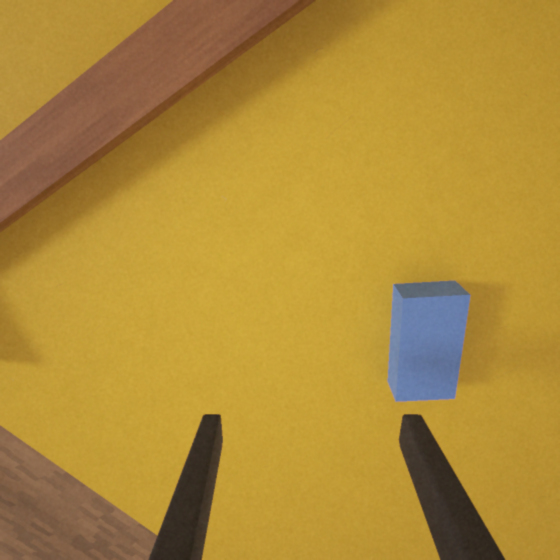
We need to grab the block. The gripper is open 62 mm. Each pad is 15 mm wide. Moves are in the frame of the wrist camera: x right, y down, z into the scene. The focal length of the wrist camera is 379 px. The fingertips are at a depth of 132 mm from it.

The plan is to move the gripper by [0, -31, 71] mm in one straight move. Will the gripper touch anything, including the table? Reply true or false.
true

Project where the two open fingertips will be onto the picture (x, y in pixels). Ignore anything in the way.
[243, 318] and [358, 318]

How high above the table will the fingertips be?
-8 mm

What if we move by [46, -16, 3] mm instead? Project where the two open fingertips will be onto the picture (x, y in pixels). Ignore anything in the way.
[353, 379] and [528, 379]

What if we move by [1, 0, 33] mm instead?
[236, 398] and [379, 398]

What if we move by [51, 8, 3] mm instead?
[367, 446] and [541, 446]

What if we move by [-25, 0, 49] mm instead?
[185, 387] and [315, 387]

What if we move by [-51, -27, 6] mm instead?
[84, 347] and [254, 347]

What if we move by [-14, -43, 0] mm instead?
[180, 304] and [359, 304]

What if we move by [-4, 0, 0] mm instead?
[210, 427] and [389, 427]
